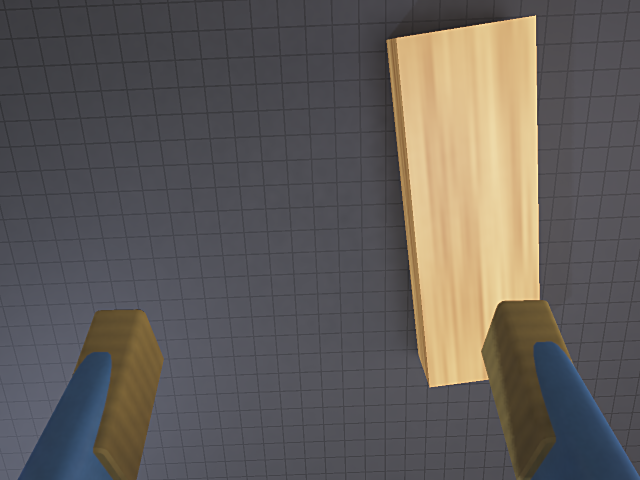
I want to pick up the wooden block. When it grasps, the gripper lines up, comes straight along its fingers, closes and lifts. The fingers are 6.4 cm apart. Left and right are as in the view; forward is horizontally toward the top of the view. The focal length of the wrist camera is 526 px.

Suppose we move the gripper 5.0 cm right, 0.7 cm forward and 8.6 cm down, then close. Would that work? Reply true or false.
true

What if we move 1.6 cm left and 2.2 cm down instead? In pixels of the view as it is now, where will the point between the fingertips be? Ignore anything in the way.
(251, 284)

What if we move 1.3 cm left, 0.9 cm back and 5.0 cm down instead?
(273, 273)

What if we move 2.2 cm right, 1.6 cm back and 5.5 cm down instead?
(393, 288)

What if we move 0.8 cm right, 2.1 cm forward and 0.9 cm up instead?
(368, 246)

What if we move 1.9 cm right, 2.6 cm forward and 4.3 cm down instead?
(394, 154)

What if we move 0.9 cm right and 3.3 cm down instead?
(356, 266)

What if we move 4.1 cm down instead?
(320, 254)
